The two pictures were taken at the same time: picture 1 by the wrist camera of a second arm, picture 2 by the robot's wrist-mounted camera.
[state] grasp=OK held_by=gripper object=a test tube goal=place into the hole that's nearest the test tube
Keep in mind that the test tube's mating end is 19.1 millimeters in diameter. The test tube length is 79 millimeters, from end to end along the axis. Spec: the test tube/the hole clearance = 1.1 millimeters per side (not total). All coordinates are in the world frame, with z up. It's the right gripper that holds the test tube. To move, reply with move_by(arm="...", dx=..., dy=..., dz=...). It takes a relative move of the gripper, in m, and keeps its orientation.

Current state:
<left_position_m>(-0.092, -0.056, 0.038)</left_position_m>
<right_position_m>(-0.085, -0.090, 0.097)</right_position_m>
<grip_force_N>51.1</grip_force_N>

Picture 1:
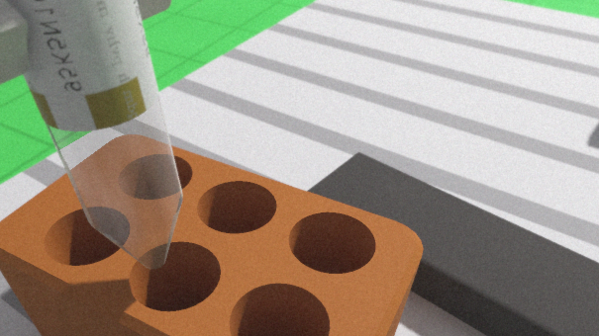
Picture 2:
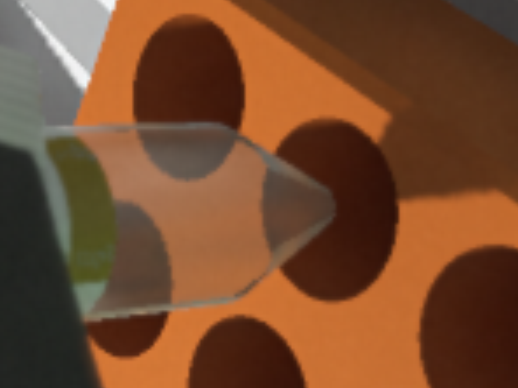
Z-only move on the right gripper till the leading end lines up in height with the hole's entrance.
move_by(arm="right", dx=0.000, dy=0.000, dz=-0.005)
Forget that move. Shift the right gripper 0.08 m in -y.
move_by(arm="right", dx=0.000, dy=-0.080, dz=0.000)
